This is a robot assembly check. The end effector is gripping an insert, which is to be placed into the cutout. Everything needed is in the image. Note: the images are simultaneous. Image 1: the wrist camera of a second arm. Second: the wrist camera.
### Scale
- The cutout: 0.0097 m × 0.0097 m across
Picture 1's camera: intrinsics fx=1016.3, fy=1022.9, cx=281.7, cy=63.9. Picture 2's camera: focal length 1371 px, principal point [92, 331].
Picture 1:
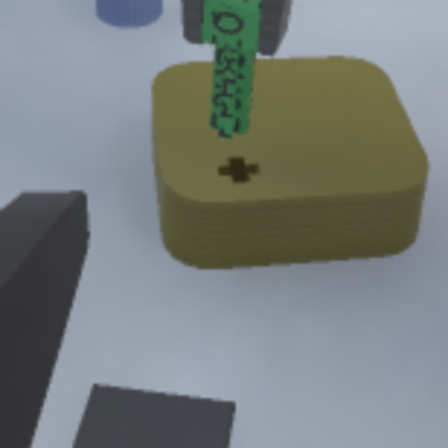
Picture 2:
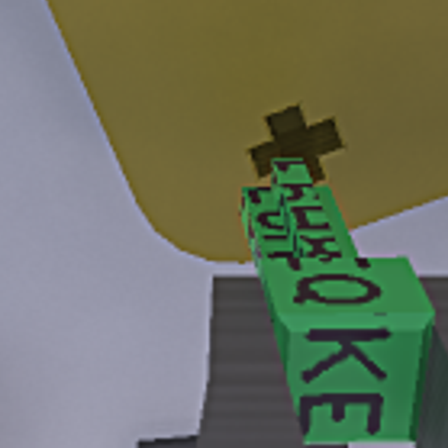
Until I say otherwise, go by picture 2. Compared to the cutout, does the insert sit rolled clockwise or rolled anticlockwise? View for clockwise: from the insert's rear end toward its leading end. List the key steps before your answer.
Across its leading end, its midline runs from [240, 199] to [327, 198]
Matched to the cutout, that would run from [243, 214] to [325, 182]
So it's rolled about 23° clockwise
Final answer: clockwise
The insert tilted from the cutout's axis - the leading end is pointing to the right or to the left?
left
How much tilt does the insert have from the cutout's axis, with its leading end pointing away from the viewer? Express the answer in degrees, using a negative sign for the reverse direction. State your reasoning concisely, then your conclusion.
Leading end at [284, 198]
30 mm back along its center line: [336, 347]
If it were straight, that would be at [327, 360]
The difference has a component of 9.3 px toward the viewer
At about 9.7 px/mm, that's 9.3 / 9.7 = 1.0 mm
Its rear end leans asin(1.0 / 30) = 2° that way, so its leading end points away from the viewer
Final answer: 2
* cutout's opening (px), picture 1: [238, 168]
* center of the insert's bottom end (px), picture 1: [229, 129]
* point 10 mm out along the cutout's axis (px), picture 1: [240, 135]
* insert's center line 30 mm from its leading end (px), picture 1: [238, 16]
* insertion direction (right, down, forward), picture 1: [-0.06, 0.85, 0.53]
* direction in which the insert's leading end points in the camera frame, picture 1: [-0.09, 0.86, 0.50]
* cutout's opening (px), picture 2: [296, 150]
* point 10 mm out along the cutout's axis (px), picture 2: [308, 191]
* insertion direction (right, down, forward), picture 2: [-0.01, -0.54, 0.84]
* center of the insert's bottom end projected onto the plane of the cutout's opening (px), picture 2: [271, 152]
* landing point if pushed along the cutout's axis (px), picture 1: [227, 167]
